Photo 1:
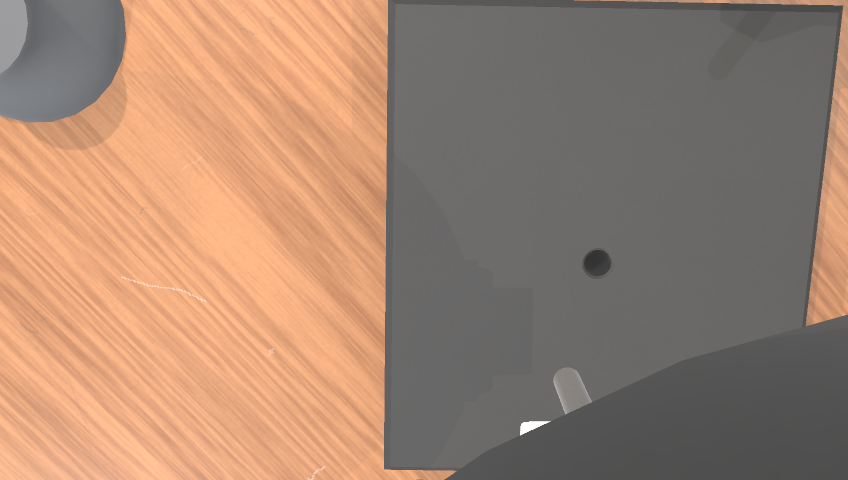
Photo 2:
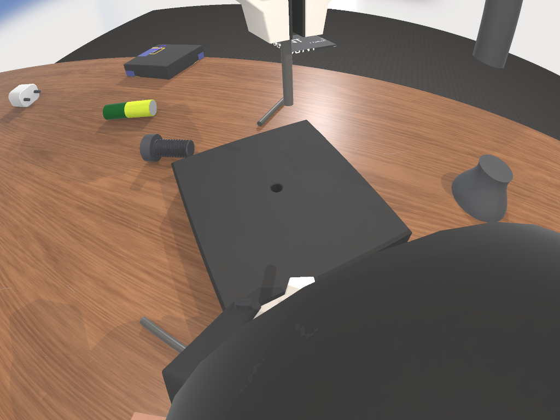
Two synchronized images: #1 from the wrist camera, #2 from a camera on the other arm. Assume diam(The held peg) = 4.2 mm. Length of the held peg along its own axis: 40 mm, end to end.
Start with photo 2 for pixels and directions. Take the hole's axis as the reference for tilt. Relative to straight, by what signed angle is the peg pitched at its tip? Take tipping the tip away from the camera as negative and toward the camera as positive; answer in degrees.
+2°
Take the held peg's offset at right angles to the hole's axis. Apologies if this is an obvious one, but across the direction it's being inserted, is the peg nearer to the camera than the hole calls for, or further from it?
further
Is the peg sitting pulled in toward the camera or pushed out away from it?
Pushed out away from the camera, 14.7 mm.
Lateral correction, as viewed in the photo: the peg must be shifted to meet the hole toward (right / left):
Left
